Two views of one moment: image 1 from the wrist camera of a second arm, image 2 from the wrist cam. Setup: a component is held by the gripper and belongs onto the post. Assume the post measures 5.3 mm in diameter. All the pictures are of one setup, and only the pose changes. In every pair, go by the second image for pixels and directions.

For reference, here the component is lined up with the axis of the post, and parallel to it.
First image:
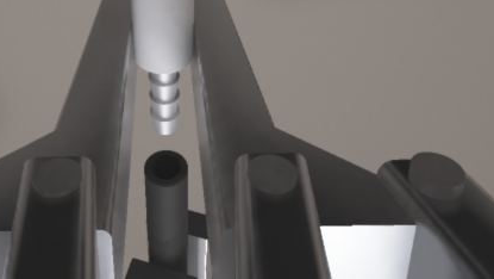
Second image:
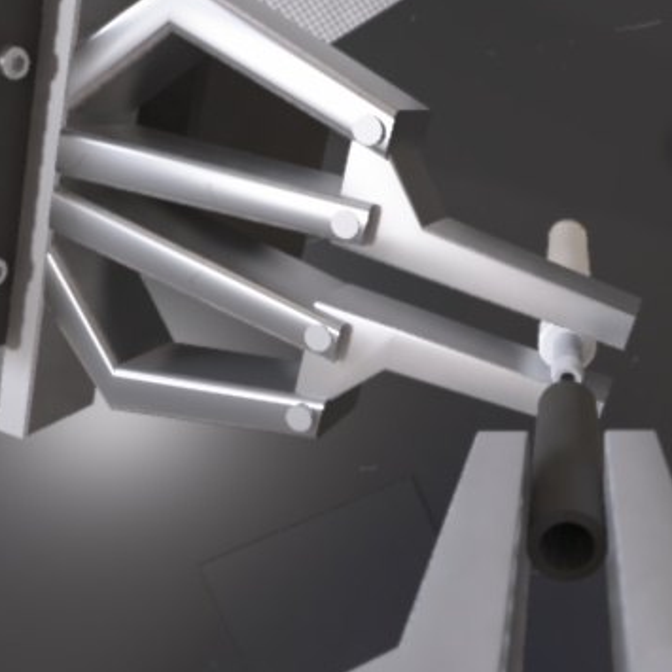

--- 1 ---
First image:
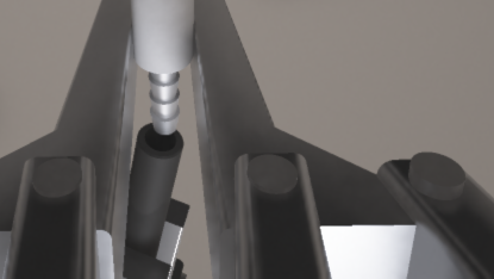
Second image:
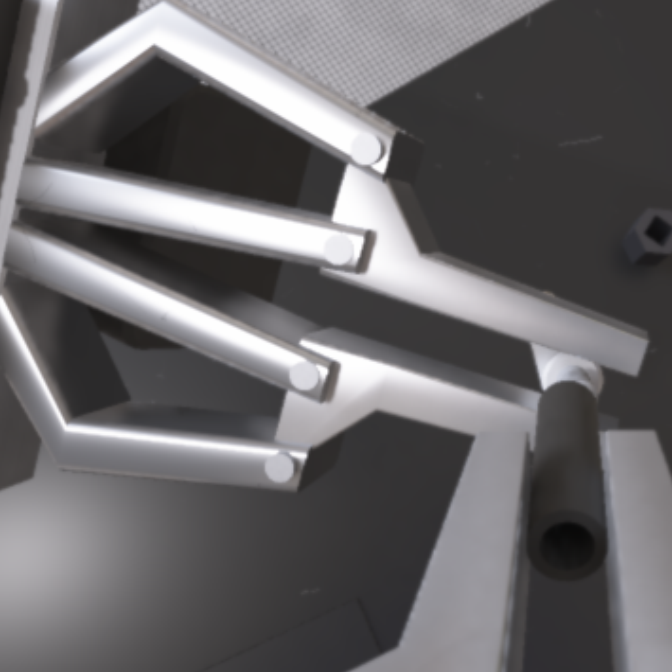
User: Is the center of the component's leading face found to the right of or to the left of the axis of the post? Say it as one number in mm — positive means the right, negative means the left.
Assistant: -2.3
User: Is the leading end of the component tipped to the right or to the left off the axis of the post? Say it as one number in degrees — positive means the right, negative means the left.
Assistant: +5
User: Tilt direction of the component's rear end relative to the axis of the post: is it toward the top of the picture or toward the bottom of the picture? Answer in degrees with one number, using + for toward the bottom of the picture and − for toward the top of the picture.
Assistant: +9
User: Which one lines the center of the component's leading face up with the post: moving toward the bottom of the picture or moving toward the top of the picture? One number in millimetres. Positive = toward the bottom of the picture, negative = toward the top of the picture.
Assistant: -0.1
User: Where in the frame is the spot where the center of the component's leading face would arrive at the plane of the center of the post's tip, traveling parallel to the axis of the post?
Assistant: [567, 405]
